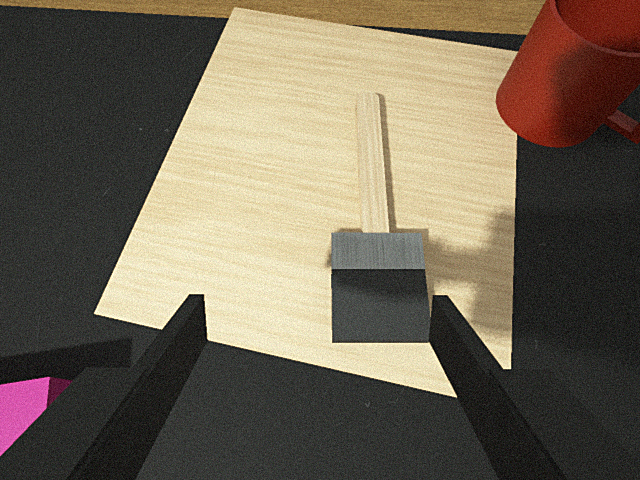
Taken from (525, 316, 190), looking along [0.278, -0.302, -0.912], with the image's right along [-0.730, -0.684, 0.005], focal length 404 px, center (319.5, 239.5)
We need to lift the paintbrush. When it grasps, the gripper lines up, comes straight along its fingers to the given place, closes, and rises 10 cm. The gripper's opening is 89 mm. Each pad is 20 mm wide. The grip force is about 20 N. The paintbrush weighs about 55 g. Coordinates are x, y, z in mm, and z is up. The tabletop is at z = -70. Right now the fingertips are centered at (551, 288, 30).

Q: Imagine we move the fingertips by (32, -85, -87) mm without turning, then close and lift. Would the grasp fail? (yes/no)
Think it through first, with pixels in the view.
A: Open fingertips: (304, 224) and (435, 225)
Their height above the table: 13 mm
Way in: clear.
The fingers overlap it by 8 mm from their tips.
Width at the pads: 60 mm
Once gripped, the pads press on it head-on.
Weight: about 55 g
Center of mass: (374, 235)
The pads can hold that.
Answer: no
